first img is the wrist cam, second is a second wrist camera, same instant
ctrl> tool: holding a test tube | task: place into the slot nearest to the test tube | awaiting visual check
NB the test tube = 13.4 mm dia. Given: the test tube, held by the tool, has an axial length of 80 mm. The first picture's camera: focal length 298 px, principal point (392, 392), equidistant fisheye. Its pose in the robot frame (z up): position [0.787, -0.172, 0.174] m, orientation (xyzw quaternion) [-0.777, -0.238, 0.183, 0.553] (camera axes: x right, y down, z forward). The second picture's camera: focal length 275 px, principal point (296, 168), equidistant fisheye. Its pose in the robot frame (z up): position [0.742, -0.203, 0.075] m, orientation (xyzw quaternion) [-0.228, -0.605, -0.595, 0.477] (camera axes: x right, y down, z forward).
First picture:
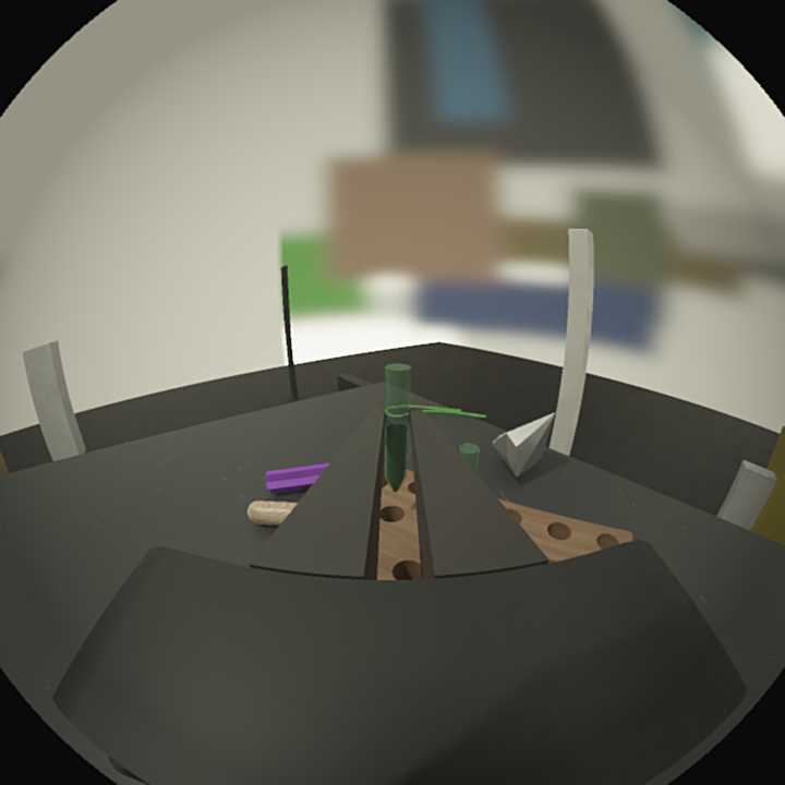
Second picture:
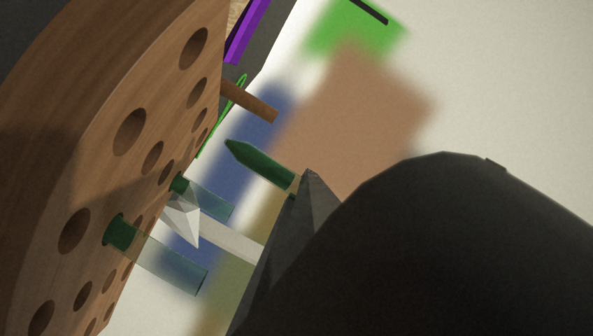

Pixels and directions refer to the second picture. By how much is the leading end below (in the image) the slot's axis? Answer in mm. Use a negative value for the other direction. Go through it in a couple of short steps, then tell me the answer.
Leading end at (225, 140), slot at (199, 120)
Gap along the axis ≈ 19.3 mm
Pushed straight in, it lands at (197, 124)
Its miss has a component of 4.3 px toward the bottom of the picture
Scale that way ≈ 1.73 px/mm
Offset = 4.3 / 1.73 = 2.5 mm
So: +2.5

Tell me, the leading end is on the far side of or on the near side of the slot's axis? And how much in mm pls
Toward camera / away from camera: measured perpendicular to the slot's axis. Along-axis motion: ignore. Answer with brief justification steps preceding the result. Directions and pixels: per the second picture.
The second picture: leading end at (225, 140), slot at (199, 120)
The first picture: leading end at (395, 491), slot at (391, 513)
Let g be the gap along the axis, d the offset away from the second picture's camera, and s the offset downward in the second picture
s ≈ 2.5 mm
In the second picture it looks 19.0 mm out along the axis: 0.97 g + 0.23 d = 19.0
In the first picture it looks 14.4 mm out along the axis: 0.74 g + 0.63 d - 0.23 s = 14.4
Solving: g = 19.3 mm, d = 1.1 mm
So: far side, 1.1 mm

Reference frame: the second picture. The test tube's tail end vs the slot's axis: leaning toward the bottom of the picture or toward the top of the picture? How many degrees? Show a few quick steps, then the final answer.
Leading end at (225, 140)
50 mm back along its center line: (296, 187)
If it were straight, that would be at (298, 183)
The difference has a component of 3.6 px toward the bottom of the picture
At about 1.69 px/mm, that's 3.6 / 1.69 = 2.1 mm
Its tail end leans asin(2.1 / 50) = 2° that way, so its leading end points toward the top of the picture
So: down, 2°
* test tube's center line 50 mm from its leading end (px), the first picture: (397, 420)
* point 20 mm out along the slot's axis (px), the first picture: (391, 490)
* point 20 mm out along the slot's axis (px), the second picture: (228, 137)
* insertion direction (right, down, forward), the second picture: [-0.85, -0.50, -0.16]
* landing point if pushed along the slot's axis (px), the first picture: (395, 513)

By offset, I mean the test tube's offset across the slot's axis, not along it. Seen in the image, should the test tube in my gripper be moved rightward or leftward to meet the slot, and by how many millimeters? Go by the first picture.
Leftward, 2.7 mm

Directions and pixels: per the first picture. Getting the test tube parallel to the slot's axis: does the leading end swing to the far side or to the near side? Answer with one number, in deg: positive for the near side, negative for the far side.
+1

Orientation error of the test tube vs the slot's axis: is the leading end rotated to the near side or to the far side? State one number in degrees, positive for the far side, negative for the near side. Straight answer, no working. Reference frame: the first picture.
+1
